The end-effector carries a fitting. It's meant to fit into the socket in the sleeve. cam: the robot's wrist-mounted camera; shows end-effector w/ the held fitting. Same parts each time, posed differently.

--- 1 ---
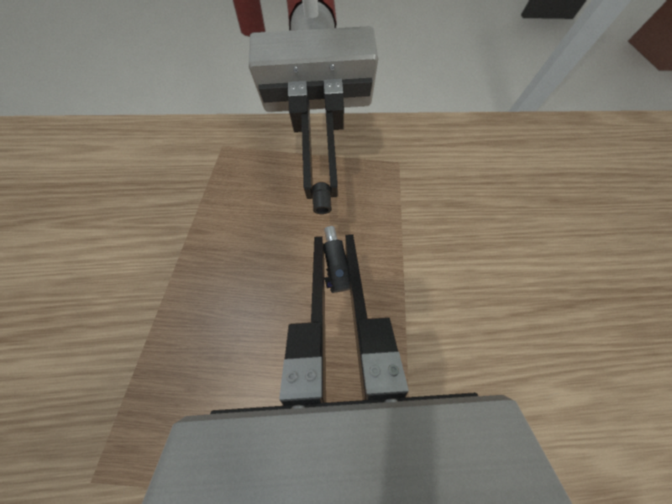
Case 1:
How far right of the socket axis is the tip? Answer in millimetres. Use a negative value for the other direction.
5

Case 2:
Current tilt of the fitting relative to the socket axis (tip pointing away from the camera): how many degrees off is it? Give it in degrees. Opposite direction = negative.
1

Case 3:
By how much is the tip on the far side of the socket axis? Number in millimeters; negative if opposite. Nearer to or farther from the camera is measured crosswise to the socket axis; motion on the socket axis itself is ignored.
-1
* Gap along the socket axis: 17 mm

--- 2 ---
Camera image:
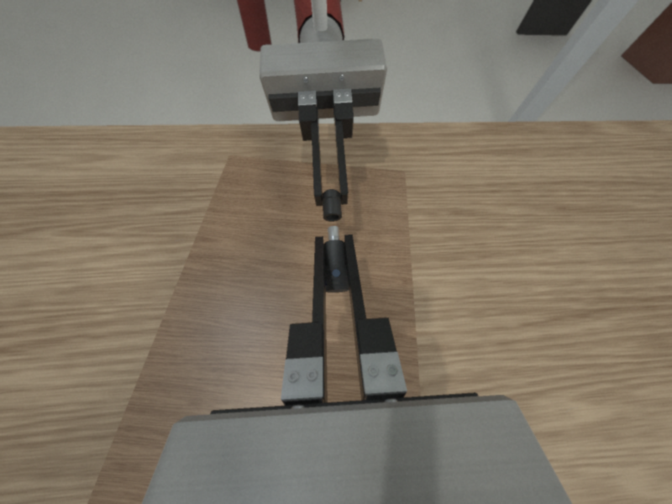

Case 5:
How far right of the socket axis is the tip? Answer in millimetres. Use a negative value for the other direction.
0

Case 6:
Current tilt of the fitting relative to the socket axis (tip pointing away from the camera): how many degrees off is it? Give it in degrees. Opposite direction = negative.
0

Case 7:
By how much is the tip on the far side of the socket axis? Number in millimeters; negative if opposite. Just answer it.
0
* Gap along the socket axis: 9 mm

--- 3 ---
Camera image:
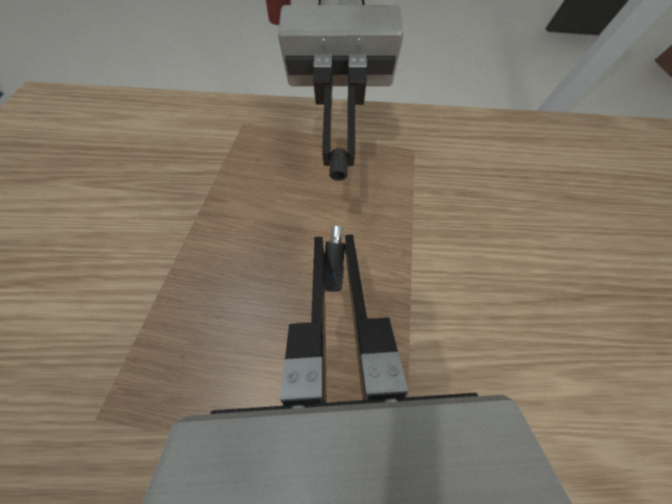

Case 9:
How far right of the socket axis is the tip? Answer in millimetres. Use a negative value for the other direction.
0

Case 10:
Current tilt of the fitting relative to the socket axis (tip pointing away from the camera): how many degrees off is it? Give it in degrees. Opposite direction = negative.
-24

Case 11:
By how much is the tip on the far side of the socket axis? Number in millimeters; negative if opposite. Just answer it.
-4
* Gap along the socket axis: 49 mm

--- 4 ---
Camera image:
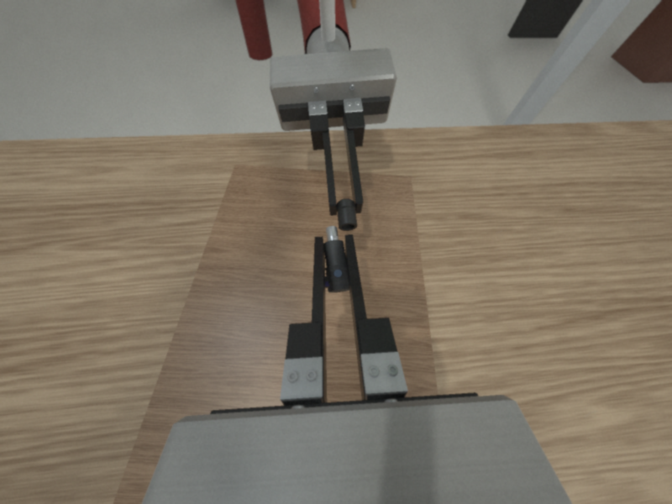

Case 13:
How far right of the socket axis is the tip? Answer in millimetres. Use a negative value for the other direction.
-14

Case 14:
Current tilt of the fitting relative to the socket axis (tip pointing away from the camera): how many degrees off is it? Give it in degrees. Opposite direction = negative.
-2

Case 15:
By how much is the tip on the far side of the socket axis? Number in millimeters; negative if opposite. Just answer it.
-3
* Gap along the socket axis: 0 mm
